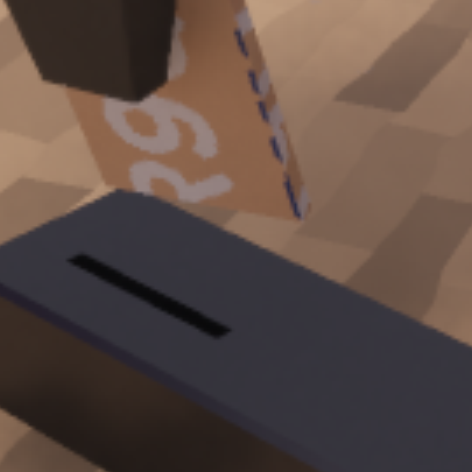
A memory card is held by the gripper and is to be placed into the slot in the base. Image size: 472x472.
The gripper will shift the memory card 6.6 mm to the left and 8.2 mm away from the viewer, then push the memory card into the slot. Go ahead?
Not yet. Tilt the memory card's rear end 15° to the right and 14° away from the viewer, pivoting on its leading end. Turn it 14° clockwise, as seen from its rear end. Then make that move, and guide it straight in.
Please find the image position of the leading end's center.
(207, 198)
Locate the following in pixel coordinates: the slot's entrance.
(147, 294)
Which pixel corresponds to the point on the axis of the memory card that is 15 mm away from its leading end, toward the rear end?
(168, 94)
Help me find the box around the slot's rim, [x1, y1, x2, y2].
[65, 252, 233, 339]
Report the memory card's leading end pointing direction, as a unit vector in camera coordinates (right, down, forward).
[0.12, 0.74, 0.66]
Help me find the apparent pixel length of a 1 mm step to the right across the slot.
9.1
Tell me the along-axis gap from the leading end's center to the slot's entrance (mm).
16.9 mm
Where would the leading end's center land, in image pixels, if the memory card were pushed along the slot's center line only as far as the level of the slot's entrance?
(209, 331)
